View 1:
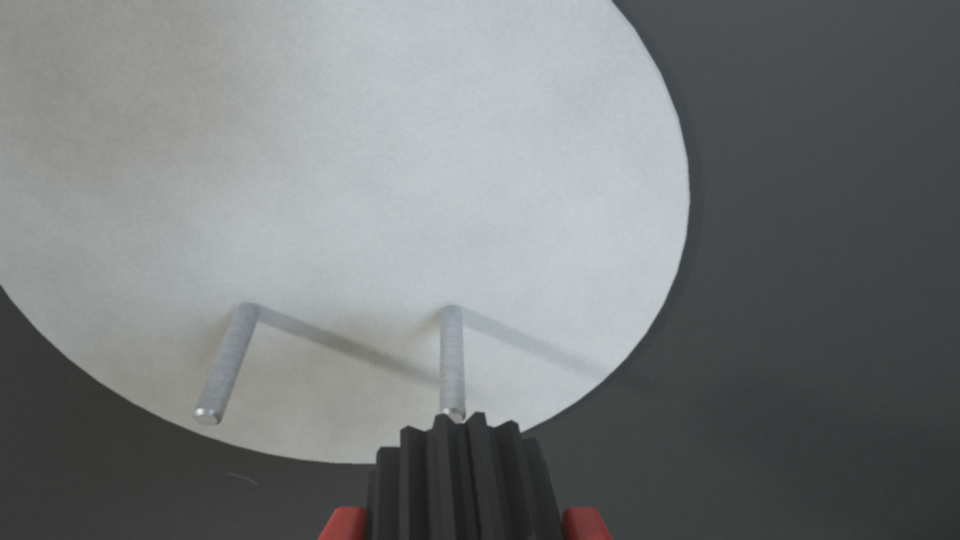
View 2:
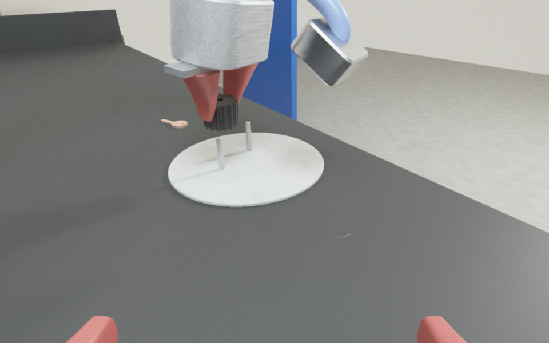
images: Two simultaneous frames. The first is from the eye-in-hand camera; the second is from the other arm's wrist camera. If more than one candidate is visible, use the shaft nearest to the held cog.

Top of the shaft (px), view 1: [452, 418]
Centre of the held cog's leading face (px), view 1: [458, 475]
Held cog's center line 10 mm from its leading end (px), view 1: [463, 524]
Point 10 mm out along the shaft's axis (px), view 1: [453, 461]
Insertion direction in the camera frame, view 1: [-0.05, -0.63, 0.78]
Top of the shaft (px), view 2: [218, 138]
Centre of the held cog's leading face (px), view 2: [220, 123]
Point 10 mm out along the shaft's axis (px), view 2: [217, 128]
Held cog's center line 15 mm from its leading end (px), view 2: [220, 108]
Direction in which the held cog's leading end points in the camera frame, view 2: [-0.05, 0.81, 0.58]
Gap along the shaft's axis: 16.4 mm
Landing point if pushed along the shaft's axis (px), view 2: [222, 139]
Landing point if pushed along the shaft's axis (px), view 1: [456, 402]
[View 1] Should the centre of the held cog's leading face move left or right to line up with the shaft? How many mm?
0.9 mm left
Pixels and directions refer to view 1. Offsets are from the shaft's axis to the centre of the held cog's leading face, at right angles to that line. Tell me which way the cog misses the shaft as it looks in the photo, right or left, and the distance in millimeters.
Right, 0.9 millimeters
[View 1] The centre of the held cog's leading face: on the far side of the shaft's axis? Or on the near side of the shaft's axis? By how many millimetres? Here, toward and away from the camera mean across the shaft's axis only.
5.3 mm to the near side
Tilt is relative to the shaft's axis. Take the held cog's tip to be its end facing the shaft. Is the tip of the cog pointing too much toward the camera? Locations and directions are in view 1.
No
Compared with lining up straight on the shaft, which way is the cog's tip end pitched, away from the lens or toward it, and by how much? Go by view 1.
Away from the lens, 7°
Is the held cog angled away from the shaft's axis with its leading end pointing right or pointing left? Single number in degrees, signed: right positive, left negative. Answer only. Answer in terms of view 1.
-4
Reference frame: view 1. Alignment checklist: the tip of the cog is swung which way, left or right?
left
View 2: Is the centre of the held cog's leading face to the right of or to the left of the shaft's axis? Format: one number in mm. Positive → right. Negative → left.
3.6
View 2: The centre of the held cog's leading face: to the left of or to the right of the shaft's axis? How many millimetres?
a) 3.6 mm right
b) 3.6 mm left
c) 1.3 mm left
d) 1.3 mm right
a
